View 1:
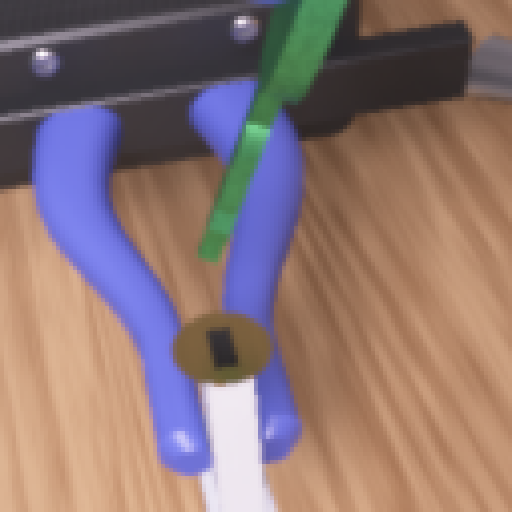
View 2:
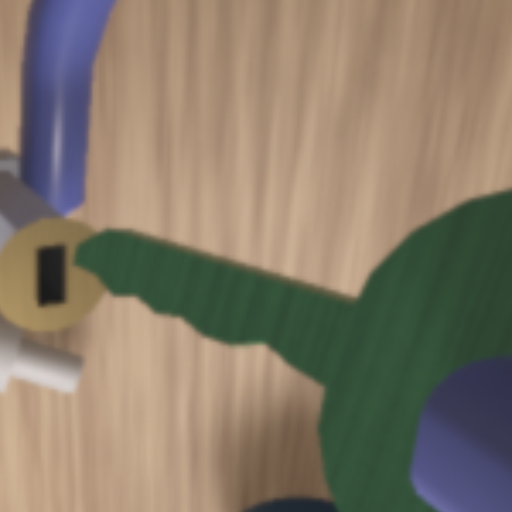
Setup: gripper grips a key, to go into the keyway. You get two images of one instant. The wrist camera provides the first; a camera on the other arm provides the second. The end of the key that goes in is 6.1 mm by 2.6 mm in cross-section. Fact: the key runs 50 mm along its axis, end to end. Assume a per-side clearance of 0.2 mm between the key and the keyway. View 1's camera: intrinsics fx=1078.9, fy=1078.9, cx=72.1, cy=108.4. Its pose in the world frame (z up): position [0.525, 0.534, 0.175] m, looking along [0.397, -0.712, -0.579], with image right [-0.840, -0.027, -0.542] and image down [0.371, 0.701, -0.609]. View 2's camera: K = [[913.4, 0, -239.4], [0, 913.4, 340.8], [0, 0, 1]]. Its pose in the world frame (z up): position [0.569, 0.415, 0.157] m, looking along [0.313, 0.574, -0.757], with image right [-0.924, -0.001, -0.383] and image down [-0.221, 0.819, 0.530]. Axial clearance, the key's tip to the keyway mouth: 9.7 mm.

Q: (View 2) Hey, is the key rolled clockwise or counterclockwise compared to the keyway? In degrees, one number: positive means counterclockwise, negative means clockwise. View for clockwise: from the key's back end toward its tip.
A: -16
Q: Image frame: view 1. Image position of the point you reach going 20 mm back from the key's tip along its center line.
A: [260, 116]
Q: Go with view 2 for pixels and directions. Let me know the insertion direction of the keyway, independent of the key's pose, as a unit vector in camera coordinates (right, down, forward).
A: [-0.02, -0.40, 0.92]
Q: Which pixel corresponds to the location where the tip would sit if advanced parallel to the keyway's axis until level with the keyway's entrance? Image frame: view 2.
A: [51, 223]
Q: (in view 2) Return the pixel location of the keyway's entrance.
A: [50, 275]
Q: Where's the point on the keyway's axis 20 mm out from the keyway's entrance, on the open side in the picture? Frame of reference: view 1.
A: [208, 216]
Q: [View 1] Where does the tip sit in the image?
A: [207, 256]
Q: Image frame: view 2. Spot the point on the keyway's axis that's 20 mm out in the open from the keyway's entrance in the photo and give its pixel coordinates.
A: [129, 358]
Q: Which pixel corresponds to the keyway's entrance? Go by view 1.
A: [221, 347]
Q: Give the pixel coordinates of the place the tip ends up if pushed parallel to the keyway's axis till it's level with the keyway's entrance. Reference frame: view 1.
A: [214, 316]
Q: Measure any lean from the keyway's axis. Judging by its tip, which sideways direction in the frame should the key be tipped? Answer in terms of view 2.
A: Right
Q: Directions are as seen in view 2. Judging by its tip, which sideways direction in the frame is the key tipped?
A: Left
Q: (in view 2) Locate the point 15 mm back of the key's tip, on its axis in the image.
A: [226, 304]
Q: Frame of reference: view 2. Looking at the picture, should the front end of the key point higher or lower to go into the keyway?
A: higher
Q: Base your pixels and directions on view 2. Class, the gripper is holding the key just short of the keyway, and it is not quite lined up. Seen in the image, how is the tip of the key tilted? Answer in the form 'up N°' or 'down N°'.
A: down 2°
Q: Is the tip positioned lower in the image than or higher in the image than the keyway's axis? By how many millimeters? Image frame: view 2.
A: 5.4 mm higher
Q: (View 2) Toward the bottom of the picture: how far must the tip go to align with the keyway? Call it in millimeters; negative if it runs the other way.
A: 5.4
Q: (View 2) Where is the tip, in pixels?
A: [85, 254]
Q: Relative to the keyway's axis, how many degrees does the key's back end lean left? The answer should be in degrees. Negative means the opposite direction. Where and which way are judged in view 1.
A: -22
